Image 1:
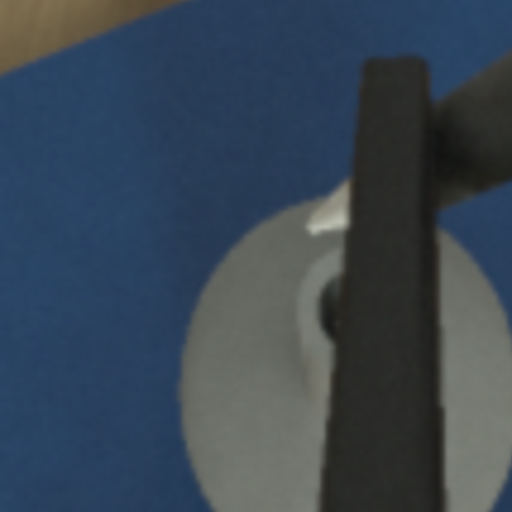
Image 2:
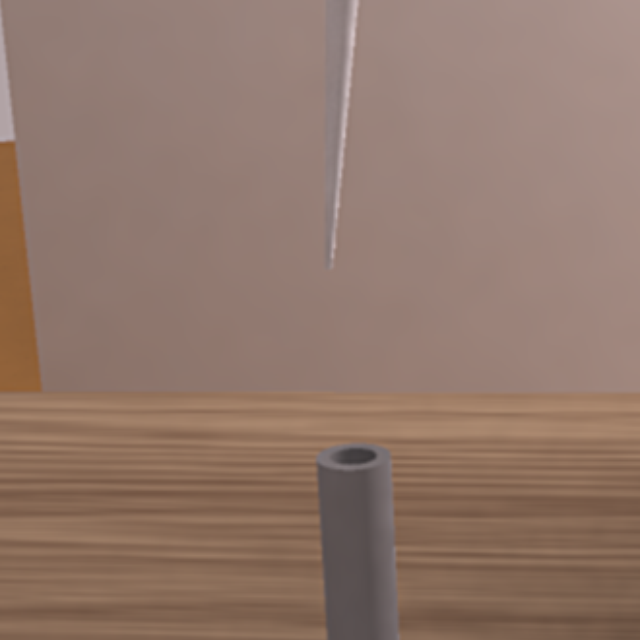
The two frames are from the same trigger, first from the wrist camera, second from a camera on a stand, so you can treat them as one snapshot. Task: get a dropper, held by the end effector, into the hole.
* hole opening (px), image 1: x=352, y=309
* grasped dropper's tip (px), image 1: x=312, y=224
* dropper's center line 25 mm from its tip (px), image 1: x=356, y=201
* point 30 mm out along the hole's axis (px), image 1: x=355, y=261
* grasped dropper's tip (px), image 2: x=328, y=269
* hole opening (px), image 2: x=353, y=456
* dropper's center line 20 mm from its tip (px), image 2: x=334, y=145
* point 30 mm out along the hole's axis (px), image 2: x=344, y=287
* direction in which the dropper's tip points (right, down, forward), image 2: [-0.05, 0.98, 0.22]
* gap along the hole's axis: 34.4 mm
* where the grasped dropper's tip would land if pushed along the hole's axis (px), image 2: x=338, y=465
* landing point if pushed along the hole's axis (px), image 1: x=316, y=284
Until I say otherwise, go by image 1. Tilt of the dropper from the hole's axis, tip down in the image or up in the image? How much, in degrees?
6° up
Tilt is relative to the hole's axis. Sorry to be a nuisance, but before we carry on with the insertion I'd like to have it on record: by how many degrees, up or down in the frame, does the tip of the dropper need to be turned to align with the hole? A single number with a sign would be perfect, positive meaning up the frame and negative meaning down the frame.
-6°
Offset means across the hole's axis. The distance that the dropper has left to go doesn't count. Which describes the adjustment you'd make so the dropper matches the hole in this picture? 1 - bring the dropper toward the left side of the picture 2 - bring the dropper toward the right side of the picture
2
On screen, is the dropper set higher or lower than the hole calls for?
higher
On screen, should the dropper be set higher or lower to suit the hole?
lower
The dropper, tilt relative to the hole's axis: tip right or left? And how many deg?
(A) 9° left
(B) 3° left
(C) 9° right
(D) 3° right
A
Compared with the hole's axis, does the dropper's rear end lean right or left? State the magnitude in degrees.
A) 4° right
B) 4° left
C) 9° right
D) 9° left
C
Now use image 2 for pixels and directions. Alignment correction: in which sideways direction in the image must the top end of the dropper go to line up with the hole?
Left
